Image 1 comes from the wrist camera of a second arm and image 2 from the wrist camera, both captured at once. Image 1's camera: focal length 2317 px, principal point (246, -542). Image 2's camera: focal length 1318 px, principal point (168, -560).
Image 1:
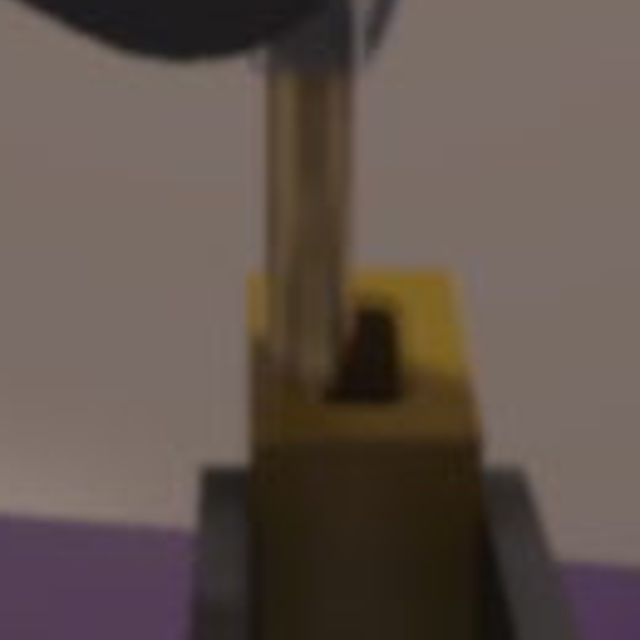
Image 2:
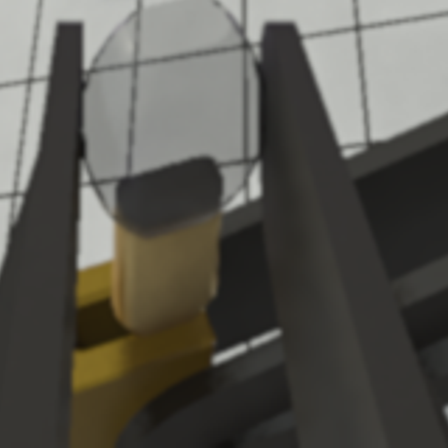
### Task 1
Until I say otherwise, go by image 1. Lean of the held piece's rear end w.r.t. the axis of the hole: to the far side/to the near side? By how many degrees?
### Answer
0 degrees
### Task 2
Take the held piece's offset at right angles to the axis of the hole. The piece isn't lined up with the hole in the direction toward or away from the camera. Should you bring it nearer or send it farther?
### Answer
Farther
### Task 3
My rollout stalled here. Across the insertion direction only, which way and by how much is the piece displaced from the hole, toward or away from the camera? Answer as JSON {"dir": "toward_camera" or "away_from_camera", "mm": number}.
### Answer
{"dir": "toward_camera", "mm": 4.9}
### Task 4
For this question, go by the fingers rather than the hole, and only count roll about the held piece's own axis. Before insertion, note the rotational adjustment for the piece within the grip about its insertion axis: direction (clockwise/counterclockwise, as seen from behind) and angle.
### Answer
Clockwise, 18°
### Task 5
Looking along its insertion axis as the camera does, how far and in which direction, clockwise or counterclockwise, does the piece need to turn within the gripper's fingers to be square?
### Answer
It needs to turn 18° clockwise in the fingers.
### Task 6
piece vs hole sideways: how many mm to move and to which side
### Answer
3.1 mm, right
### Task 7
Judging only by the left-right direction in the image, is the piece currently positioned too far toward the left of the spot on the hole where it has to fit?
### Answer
Yes
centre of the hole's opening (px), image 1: (358, 346)
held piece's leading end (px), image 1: (308, 357)
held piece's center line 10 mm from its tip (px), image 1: (309, 200)
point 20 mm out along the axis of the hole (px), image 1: (360, 40)
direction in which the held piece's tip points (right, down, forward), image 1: [0.00, 0.99, 0.14]
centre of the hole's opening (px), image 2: (116, 313)
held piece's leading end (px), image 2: (162, 316)
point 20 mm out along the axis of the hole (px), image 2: (118, 199)
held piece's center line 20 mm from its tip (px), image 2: (168, 201)
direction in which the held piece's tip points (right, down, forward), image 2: [-0.04, 0.92, 0.40]
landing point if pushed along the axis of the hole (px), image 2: (162, 327)
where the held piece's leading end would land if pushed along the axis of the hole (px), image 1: (308, 387)
